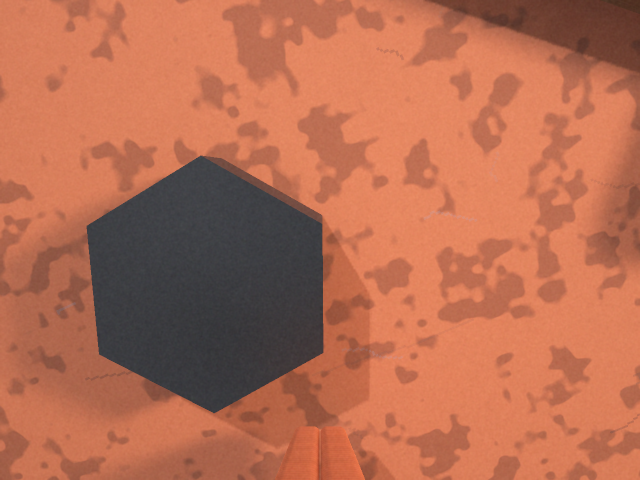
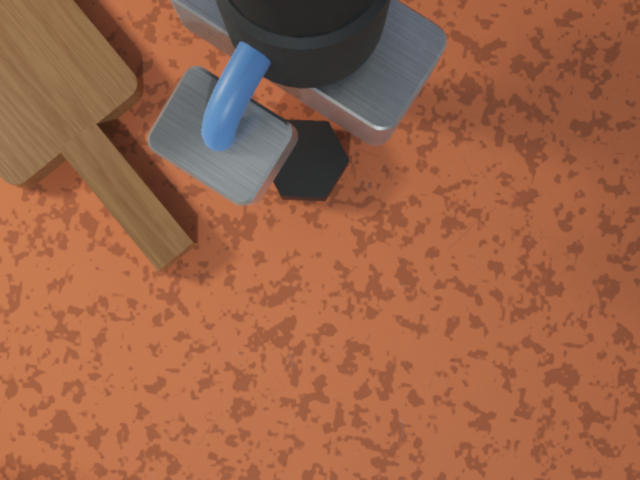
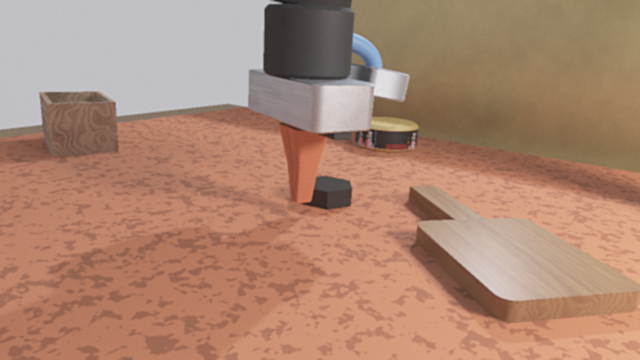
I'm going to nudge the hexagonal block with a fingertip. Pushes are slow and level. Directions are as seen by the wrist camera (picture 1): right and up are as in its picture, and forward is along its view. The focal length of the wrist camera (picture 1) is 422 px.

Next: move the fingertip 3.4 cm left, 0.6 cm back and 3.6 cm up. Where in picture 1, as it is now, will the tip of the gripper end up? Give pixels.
(157, 292)

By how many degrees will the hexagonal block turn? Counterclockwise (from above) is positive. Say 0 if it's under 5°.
-42
